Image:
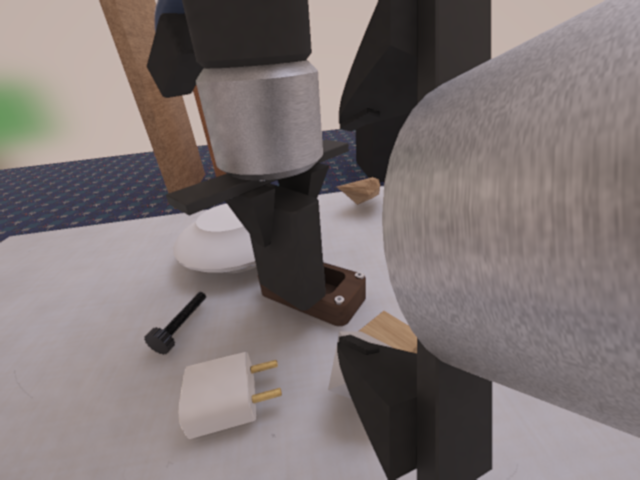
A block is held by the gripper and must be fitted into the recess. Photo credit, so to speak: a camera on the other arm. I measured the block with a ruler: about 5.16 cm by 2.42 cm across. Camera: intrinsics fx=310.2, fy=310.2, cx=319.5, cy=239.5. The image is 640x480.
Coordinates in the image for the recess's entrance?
[308, 274]
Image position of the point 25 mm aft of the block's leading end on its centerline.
[287, 261]
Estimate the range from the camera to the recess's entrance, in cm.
24.7 cm
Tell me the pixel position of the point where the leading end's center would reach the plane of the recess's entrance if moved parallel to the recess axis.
[291, 289]
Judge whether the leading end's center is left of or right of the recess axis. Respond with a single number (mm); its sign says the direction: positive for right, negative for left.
-14
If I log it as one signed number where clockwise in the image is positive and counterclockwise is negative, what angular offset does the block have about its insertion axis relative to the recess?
10°
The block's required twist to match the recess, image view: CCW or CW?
CCW
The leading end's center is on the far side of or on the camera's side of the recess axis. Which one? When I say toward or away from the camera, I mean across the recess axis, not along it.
Camera's side
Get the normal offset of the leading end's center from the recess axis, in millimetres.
21
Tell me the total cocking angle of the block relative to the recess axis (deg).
2
